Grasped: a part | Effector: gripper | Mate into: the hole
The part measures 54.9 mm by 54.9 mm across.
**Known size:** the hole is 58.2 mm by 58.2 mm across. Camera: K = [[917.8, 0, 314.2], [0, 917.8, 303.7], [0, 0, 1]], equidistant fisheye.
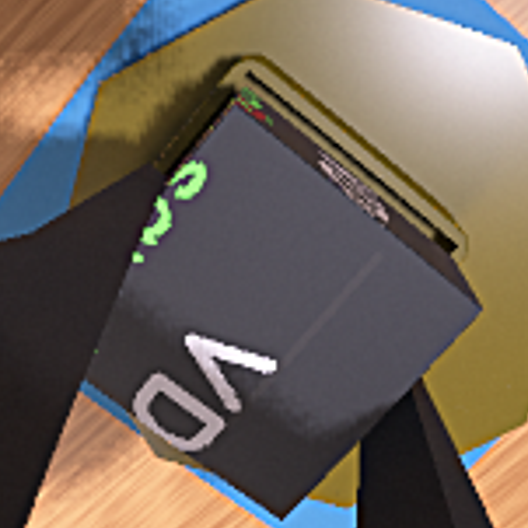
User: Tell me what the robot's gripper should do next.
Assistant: It's lined up and straight, so slide it straight in.
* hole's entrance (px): (268,263)
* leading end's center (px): (264,274)
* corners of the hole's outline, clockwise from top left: (248,70), (459,246), (286,435), (81,280)
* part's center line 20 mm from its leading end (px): (261,306)
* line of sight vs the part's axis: 17°
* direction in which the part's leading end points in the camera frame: [-0.02, -0.32, 0.95]
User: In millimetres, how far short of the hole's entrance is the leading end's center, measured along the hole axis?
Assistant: Can't tell exactly at this size: about 5 to 26 mm. A closer look would help.
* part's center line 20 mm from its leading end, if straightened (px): (262,305)
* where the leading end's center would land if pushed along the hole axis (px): (265,263)
